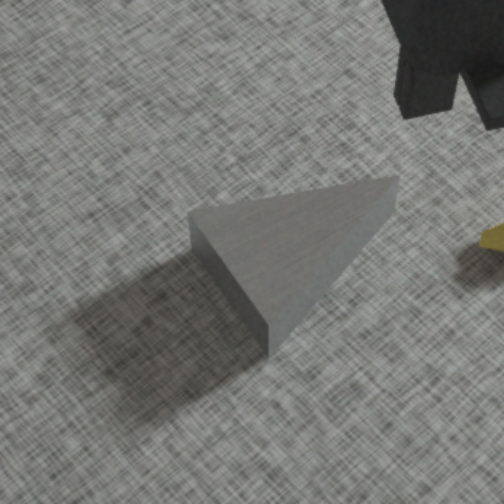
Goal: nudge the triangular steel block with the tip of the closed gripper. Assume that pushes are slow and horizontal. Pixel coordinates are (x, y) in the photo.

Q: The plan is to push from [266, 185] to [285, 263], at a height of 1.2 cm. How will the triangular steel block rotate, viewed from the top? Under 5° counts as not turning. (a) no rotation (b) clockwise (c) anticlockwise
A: a
